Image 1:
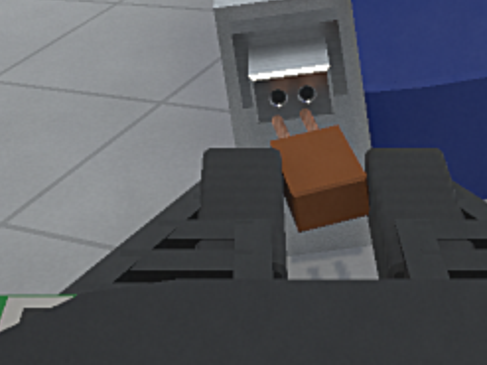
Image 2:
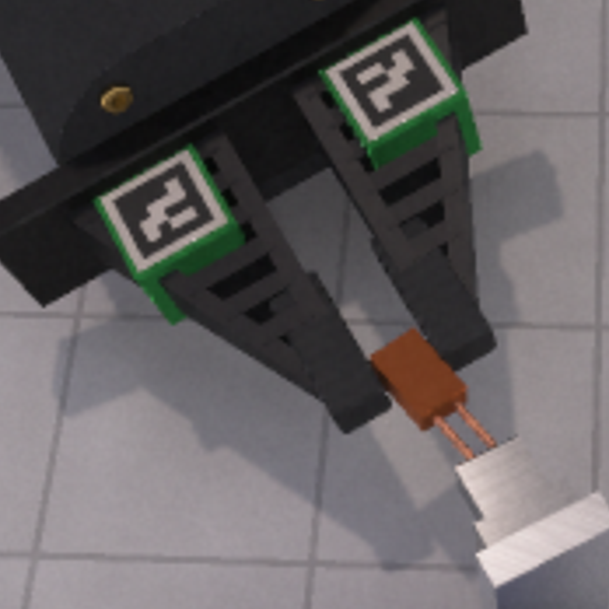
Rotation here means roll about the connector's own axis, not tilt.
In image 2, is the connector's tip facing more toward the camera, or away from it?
toward
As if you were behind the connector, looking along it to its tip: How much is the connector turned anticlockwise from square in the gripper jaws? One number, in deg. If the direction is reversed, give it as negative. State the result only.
9.8
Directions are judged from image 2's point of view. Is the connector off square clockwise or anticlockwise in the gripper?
clockwise
